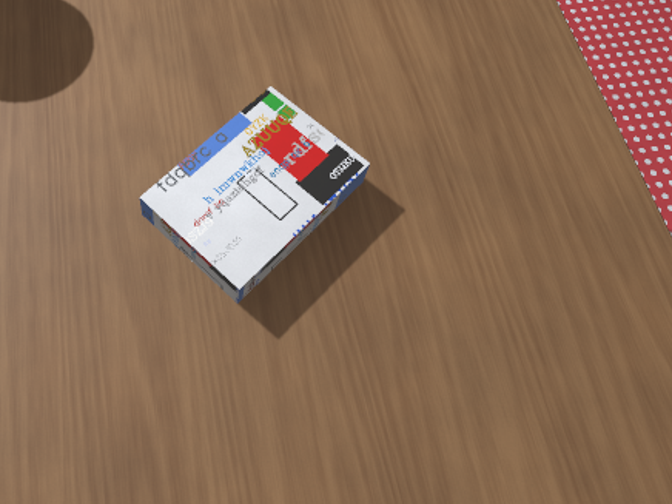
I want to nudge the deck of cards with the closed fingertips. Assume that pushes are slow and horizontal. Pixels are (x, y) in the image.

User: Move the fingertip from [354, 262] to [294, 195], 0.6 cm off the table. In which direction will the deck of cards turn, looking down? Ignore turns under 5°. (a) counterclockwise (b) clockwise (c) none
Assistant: a
